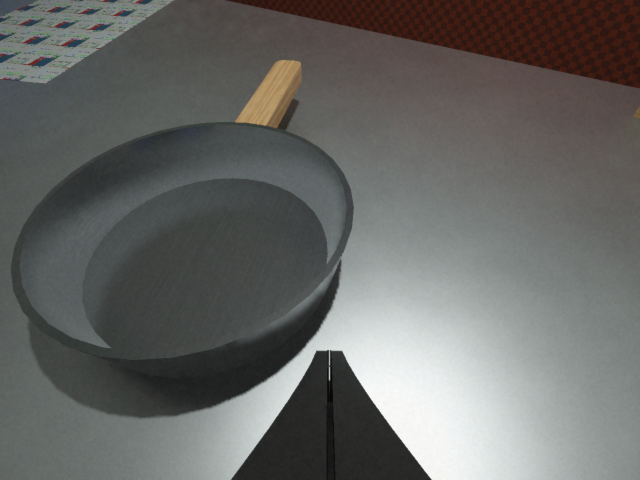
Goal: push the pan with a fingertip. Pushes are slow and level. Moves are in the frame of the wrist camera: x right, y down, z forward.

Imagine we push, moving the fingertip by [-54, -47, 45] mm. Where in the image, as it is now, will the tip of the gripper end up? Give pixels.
[227, 250]

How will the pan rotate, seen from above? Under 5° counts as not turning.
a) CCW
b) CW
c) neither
c

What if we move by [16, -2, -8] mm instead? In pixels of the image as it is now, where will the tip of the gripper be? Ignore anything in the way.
[370, 368]
